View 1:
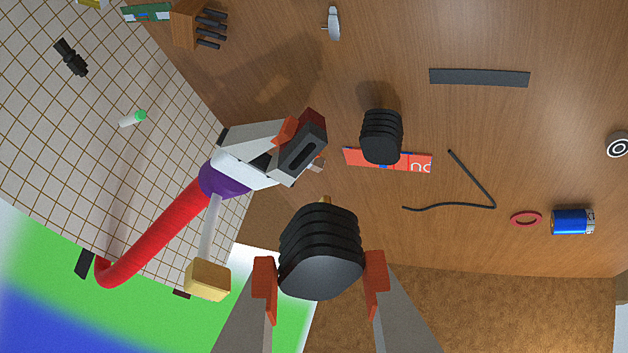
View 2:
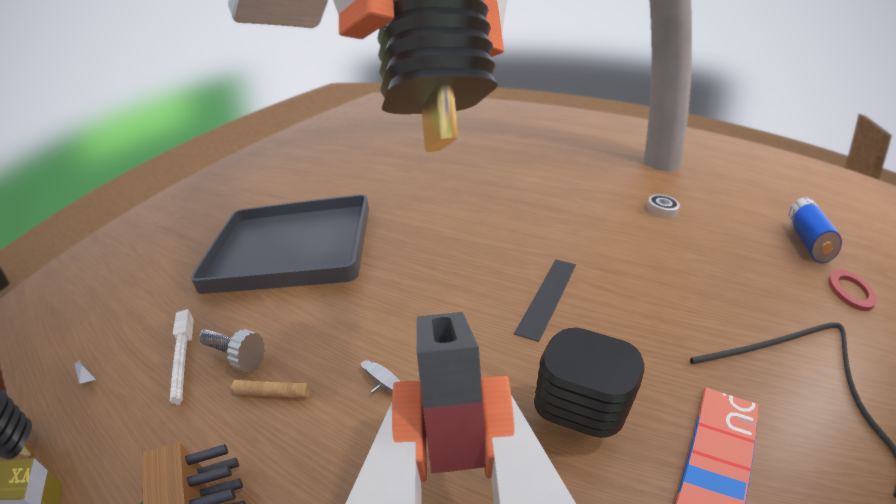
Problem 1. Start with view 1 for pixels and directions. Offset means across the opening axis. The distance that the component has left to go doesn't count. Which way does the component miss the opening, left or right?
right
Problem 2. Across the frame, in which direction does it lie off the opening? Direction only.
right
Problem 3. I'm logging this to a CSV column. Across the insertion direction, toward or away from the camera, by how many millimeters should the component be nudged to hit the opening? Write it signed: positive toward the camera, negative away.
-3
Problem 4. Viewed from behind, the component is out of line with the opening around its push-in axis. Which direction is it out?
Counterclockwise
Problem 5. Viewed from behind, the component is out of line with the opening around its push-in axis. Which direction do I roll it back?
Clockwise
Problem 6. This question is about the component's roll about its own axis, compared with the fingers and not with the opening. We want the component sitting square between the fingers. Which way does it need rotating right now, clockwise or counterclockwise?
It needs rotating counterclockwise, by 30°.
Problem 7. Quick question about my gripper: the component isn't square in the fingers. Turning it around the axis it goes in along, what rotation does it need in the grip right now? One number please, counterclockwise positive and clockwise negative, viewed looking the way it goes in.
30°
